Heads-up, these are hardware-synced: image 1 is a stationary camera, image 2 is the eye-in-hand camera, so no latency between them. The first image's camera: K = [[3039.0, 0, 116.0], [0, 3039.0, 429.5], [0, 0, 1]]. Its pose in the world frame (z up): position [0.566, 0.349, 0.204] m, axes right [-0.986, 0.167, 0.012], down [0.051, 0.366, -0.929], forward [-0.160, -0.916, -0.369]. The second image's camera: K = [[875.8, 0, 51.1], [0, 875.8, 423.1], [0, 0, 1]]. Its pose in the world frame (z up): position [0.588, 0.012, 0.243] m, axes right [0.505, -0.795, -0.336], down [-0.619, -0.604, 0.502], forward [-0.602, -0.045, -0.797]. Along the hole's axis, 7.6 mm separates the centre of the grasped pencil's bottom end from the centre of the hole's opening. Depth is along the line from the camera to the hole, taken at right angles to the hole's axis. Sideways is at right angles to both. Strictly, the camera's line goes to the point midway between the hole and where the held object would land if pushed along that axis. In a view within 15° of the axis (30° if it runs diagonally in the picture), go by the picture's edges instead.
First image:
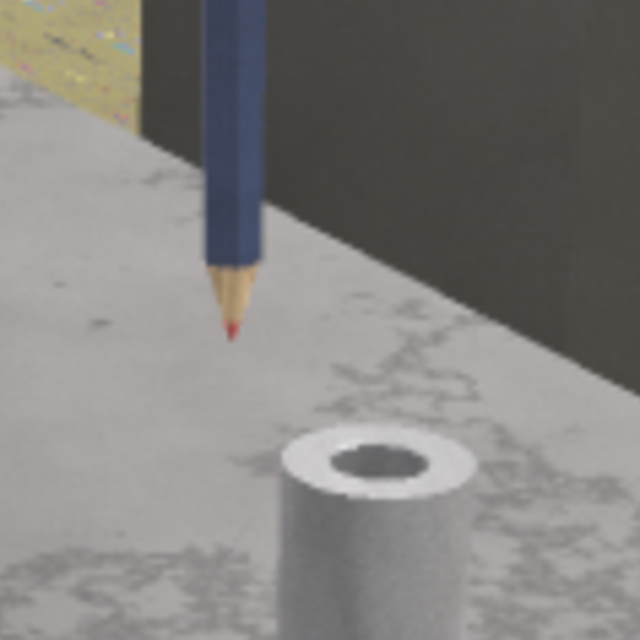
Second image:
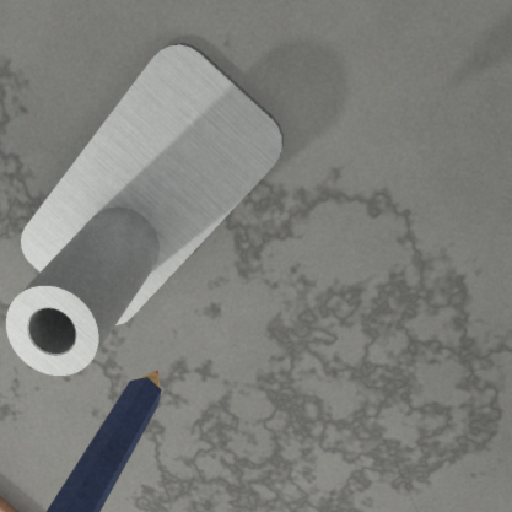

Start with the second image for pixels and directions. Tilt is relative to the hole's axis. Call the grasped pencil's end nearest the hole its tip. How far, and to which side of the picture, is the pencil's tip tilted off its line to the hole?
1.6° to the right
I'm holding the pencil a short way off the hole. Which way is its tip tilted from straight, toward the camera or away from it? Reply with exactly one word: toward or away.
away
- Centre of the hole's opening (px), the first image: (378, 460)
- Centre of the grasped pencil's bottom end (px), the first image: (232, 339)
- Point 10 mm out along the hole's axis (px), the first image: (382, 384)
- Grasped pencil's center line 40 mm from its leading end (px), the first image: (233, 37)
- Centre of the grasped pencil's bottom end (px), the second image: (156, 372)
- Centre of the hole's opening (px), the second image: (51, 332)
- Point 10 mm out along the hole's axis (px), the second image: (37, 350)
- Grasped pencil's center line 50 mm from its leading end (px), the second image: (87, 488)
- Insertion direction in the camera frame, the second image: [0.34, -0.50, 0.80]
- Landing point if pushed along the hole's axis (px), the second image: (164, 357)
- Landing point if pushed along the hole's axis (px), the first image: (230, 394)
